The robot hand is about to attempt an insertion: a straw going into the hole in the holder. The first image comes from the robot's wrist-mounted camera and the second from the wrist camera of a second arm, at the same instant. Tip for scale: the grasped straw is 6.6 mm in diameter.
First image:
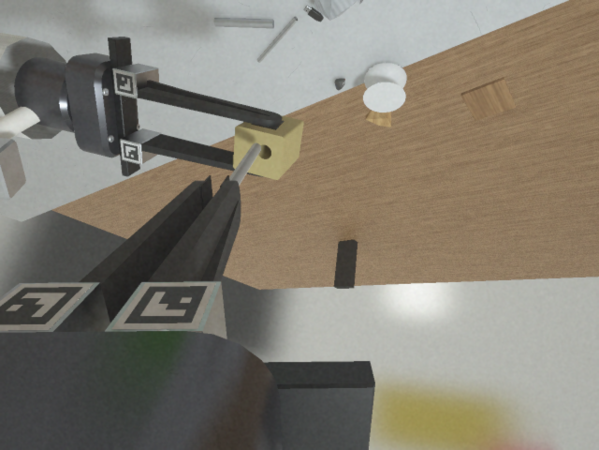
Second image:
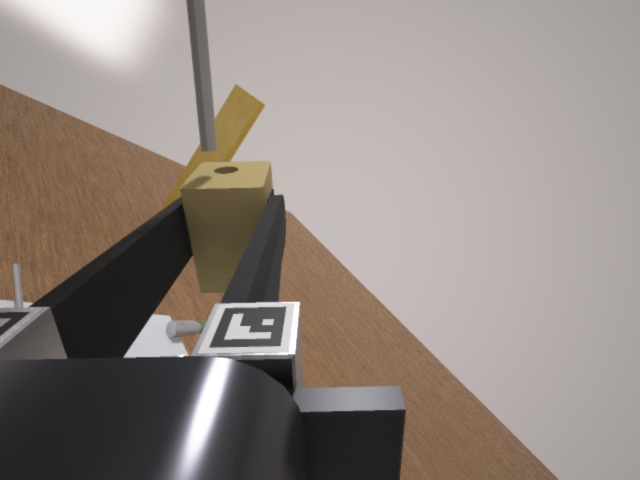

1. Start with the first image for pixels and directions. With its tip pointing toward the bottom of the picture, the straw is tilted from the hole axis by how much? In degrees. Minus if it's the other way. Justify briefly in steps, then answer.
Tip at (256, 147)
30 mm back along its center line: (245, 165)
If it were straight, that would be at (236, 162)
The difference has a component of 2.0 px toward the bottom of the picture
At about 1.63 px/mm, that's 2.0 / 1.63 = 1.2 mm
Its tail end leans asin(1.2 / 30) = 2° that way, so its tip points toward the top of the picture
Answer: -2

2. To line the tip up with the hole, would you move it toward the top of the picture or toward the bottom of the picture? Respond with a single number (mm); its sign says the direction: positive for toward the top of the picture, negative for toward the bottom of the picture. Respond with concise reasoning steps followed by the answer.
Tip at (256, 147), hole at (264, 152)
Gap along the axis ≈ 9.1 mm
Pushed straight in, it lands at (261, 143)
Its miss has a component of 8.0 px toward the top of the picture
Scale that way ≈ 1.43 px/mm
Offset = 8.0 / 1.43 = 5.6 mm
Answer: -5.6
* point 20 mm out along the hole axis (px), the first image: (253, 161)
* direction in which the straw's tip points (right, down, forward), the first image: [0.11, -0.52, 0.85]
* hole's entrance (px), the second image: (226, 170)
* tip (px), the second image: (209, 150)
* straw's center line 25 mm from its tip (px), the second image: (203, 85)
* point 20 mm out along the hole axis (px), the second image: (219, 122)
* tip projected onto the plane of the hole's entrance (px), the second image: (212, 172)

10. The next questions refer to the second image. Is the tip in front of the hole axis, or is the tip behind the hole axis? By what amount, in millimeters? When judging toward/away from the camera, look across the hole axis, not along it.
1.3 mm in front

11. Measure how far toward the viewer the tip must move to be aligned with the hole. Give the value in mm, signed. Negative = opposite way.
-1.3
